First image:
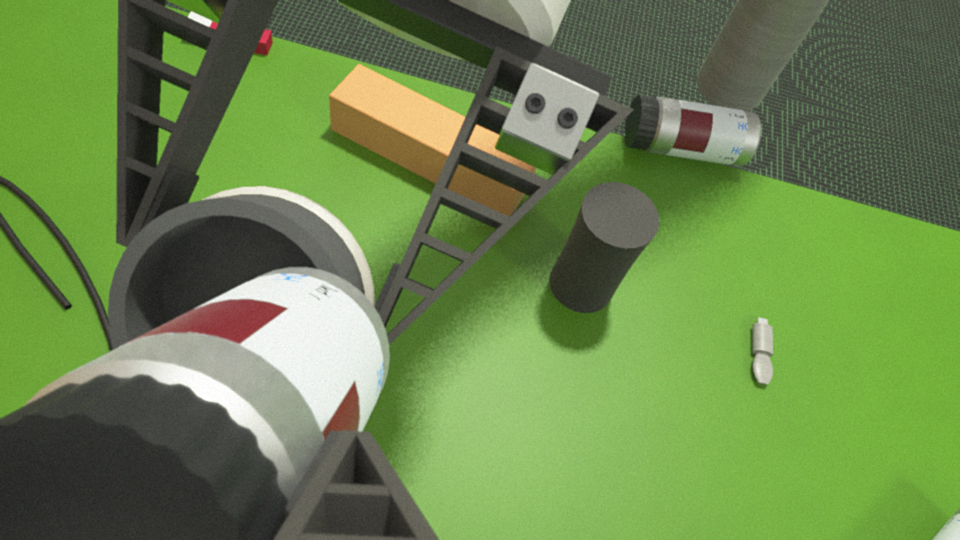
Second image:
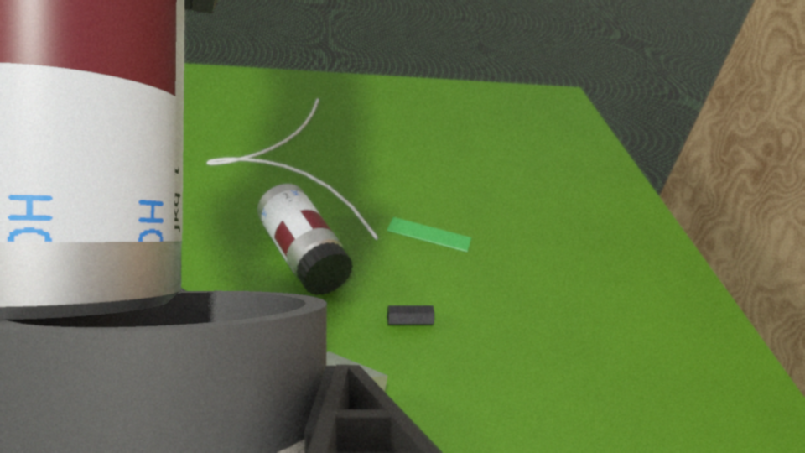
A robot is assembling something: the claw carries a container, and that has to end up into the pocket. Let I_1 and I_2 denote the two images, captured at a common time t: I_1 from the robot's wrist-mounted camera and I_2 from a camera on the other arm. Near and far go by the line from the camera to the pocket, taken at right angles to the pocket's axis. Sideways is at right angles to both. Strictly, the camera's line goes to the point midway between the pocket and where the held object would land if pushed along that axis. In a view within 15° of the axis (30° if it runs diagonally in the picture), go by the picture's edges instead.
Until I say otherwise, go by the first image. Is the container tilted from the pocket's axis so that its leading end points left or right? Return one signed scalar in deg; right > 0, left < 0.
0
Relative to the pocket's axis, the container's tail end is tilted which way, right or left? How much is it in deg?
0 deg
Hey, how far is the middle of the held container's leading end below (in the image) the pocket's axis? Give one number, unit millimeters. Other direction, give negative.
6.6
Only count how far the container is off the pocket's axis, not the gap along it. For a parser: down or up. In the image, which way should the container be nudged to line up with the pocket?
up
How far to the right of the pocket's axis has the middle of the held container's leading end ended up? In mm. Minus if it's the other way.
16.2
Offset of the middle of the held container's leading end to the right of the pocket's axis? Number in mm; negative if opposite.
16.2
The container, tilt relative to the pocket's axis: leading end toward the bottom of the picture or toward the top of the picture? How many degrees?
0 deg
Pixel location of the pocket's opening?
(228, 320)
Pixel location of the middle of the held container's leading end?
(305, 350)
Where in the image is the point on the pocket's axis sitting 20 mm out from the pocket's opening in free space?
(188, 345)
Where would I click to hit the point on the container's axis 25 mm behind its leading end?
(267, 389)
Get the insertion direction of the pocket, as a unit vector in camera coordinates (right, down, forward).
[0.02, -0.16, 0.99]
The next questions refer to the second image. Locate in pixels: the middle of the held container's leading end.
(60, 305)
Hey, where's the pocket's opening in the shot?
(167, 305)
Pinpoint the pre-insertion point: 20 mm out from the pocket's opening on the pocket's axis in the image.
(168, 185)
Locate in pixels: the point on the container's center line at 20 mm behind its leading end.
(62, 183)
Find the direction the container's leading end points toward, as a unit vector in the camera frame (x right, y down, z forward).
[0.00, 1.00, -0.02]
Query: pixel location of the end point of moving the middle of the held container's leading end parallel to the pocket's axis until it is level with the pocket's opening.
(60, 306)
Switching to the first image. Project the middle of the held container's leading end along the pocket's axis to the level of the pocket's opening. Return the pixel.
(305, 350)
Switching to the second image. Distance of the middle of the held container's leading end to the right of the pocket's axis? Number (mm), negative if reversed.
-15.9
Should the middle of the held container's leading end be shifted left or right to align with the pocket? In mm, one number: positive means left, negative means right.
-15.9
